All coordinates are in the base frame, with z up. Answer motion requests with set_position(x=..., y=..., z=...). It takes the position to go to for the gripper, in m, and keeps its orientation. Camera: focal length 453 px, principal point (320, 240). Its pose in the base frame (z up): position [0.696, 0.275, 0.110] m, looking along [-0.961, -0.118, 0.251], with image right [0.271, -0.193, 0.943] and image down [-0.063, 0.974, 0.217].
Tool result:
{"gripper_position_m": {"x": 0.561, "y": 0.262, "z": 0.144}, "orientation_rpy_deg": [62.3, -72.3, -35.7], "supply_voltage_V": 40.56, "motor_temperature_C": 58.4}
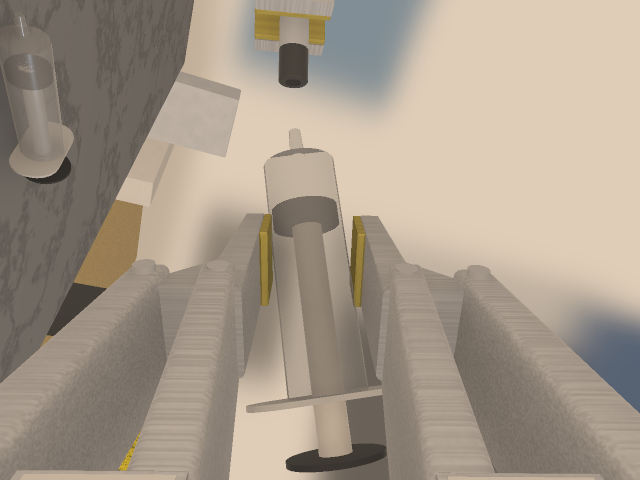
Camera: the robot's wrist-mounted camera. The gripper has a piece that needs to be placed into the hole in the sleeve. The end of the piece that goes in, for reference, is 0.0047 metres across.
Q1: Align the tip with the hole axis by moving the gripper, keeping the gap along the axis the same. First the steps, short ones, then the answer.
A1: Now at {"x": 0.561, "y": 0.262, "z": 0.144}
Move by {"x": 0.010, "y": 0.001, "z": -0.003}
x: 0.561 + 0.010 = 0.571
y: 0.262 + 0.001 = 0.263
z: 0.144 - 0.003 = 0.141
Answer: set_position(x=0.571, y=0.263, z=0.141)
